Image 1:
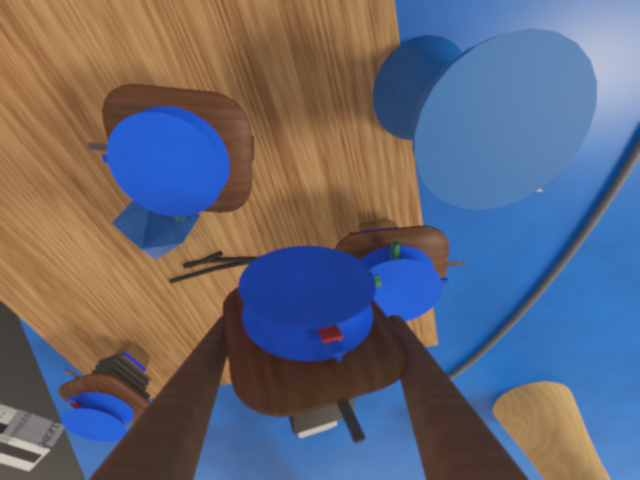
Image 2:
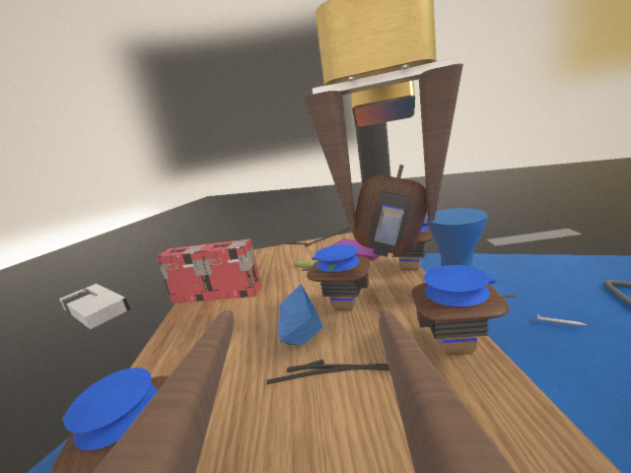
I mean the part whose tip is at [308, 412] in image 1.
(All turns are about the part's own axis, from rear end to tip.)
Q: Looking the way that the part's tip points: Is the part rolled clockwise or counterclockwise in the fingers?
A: Counterclockwise

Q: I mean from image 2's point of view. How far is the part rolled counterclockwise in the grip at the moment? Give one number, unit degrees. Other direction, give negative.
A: -18

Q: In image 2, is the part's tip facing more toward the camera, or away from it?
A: Toward
